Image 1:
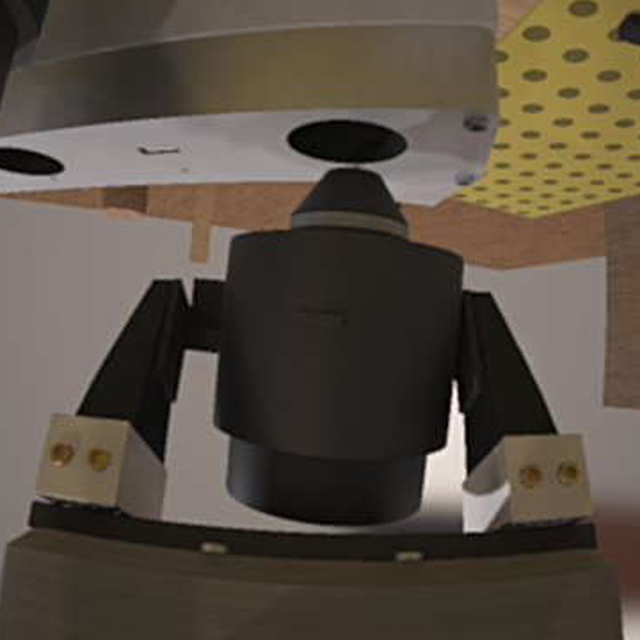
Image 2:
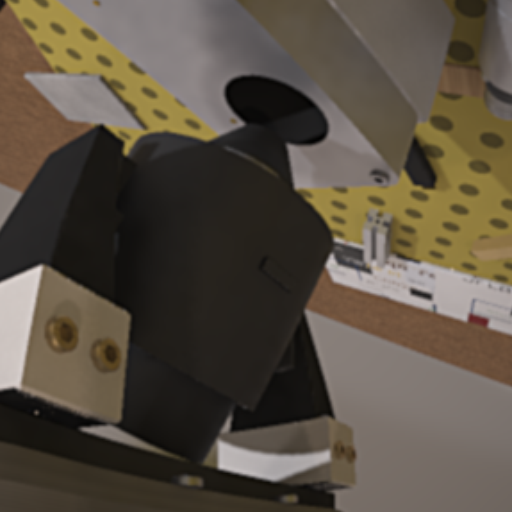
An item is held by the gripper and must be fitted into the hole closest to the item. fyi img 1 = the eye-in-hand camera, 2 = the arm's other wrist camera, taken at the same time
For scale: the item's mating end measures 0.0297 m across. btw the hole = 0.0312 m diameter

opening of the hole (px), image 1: (347, 144)
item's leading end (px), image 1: (353, 175)
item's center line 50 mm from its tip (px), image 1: (335, 374)
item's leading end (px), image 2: (264, 140)
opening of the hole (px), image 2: (275, 112)
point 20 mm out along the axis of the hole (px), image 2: (246, 173)
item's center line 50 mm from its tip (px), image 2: (174, 303)
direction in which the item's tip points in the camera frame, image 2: [0.48, -0.83, 0.28]
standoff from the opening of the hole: 8.0 mm
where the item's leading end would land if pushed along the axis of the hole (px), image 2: (275, 117)
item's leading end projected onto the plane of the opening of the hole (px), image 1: (355, 146)
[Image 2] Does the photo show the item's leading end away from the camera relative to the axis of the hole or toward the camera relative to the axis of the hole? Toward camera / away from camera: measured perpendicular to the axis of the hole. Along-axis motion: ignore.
away
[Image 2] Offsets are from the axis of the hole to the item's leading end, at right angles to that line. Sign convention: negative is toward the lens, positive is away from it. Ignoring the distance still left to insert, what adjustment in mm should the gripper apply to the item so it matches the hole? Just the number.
-2.6
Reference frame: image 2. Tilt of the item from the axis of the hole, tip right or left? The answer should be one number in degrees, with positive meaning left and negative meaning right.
-3
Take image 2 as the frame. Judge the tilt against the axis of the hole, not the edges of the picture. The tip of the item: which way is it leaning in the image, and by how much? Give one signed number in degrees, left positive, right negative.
-3°
